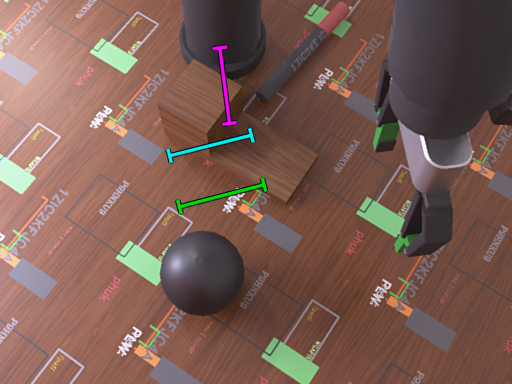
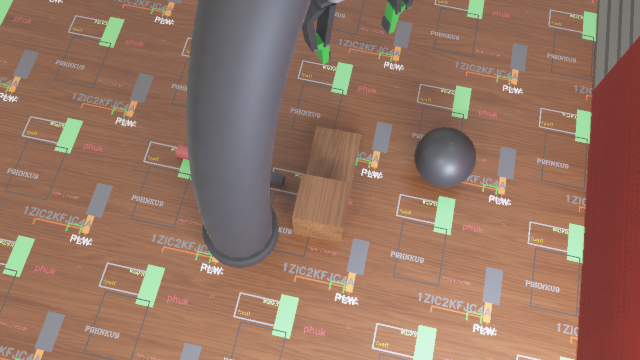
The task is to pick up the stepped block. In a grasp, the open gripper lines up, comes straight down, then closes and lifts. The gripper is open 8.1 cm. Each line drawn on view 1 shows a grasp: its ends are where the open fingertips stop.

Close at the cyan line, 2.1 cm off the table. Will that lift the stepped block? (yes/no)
no
